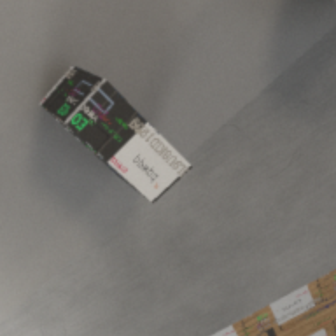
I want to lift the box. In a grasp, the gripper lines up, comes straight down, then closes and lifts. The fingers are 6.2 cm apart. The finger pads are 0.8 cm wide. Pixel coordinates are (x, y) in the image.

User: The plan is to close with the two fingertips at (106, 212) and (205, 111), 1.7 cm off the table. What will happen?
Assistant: It's held firmly, and lifts cleanly.
